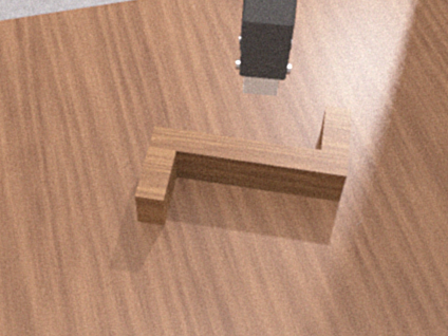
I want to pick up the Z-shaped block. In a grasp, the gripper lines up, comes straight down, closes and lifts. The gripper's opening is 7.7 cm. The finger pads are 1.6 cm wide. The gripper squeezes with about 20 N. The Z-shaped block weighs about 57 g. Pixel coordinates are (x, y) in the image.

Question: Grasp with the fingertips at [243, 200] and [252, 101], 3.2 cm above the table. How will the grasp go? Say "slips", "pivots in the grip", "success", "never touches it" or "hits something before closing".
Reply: never touches it
